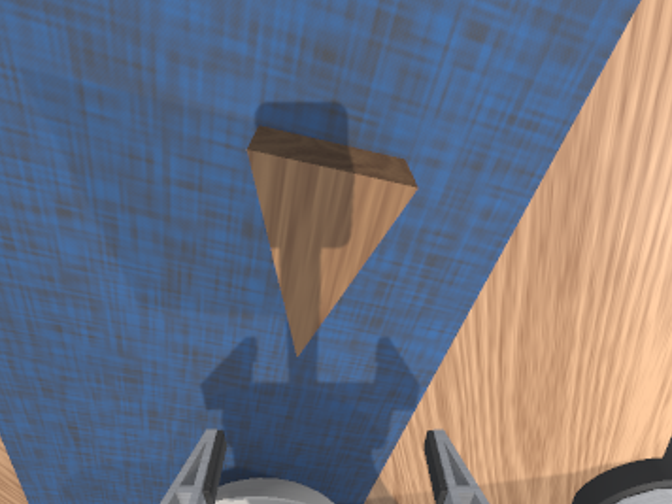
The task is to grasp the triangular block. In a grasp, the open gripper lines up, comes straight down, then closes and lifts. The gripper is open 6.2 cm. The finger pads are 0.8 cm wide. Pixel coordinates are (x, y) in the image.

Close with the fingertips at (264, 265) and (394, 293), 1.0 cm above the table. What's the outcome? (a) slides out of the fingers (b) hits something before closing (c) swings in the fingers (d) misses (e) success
e
